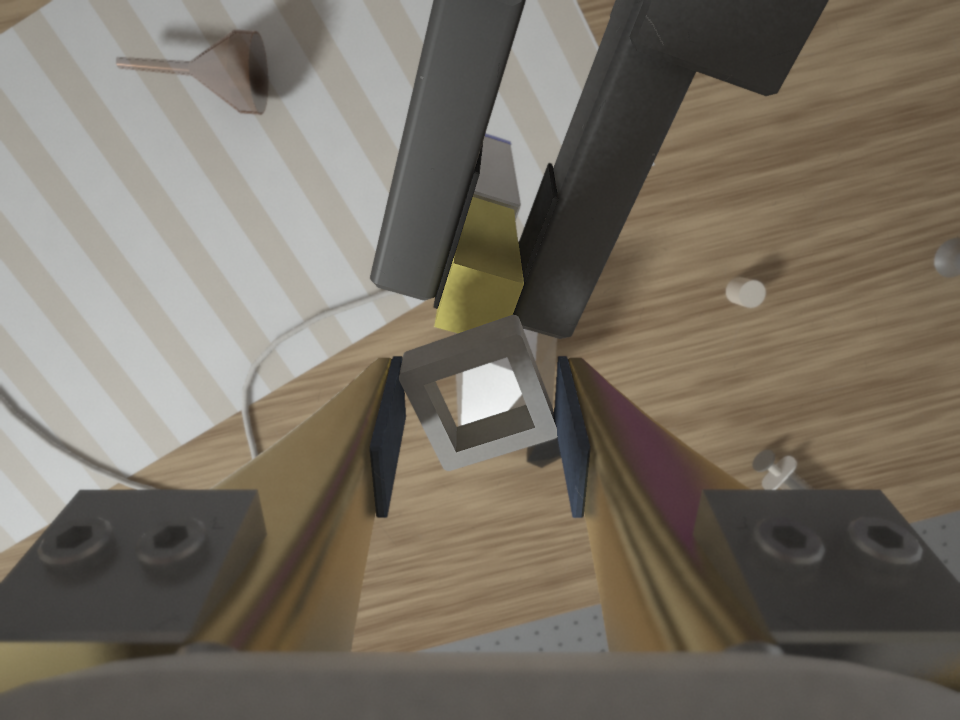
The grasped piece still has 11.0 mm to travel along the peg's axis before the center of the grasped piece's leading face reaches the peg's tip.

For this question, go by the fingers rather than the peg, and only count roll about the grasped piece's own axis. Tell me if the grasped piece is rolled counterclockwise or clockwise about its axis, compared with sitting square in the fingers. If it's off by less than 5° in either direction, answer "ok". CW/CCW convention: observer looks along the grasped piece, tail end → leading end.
Counterclockwise

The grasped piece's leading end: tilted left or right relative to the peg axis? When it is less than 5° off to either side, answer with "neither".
neither

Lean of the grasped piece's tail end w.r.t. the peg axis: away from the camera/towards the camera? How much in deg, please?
Towards, 2°

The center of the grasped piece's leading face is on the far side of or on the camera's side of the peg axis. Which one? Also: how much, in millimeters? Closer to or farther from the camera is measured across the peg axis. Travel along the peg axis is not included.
Far side, 10.4 mm

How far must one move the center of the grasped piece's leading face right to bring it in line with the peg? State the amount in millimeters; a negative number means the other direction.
-0.6

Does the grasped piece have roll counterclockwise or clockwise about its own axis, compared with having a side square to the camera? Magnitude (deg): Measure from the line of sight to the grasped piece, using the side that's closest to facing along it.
Counterclockwise, 19°
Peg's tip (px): [478, 305]
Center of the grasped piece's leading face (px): [479, 382]
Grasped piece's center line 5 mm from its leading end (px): [480, 397]
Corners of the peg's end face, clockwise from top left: [453, 263], [524, 283], [501, 345], [434, 326]
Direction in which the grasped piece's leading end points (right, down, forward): [-0.01, -0.47, 0.88]
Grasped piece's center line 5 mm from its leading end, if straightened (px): [479, 397]
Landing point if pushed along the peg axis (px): [480, 353]
